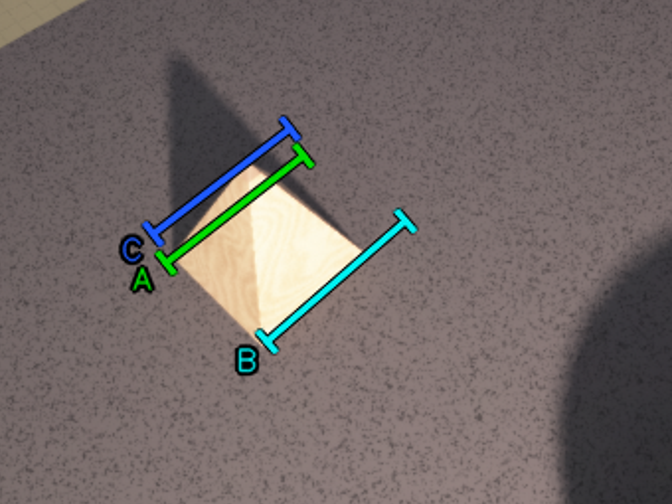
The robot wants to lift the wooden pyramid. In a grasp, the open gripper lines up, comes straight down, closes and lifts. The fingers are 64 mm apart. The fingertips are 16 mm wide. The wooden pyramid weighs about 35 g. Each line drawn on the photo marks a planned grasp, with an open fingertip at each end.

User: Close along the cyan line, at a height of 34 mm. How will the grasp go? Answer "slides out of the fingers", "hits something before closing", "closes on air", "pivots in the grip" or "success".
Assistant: closes on air
